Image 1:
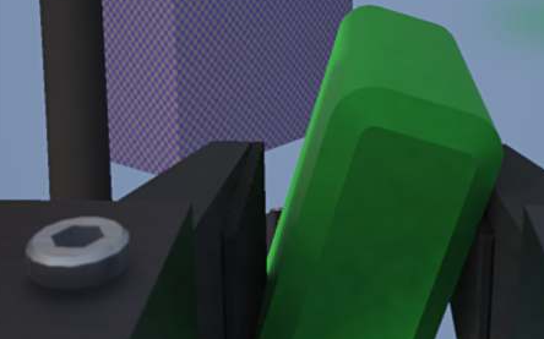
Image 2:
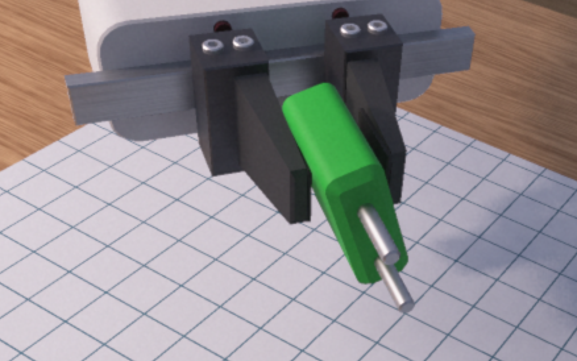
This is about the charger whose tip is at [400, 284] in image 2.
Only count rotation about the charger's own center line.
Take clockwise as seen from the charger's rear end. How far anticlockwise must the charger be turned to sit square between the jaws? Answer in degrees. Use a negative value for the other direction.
+16.8

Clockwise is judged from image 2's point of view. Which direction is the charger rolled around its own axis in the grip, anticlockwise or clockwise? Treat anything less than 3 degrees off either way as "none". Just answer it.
anticlockwise
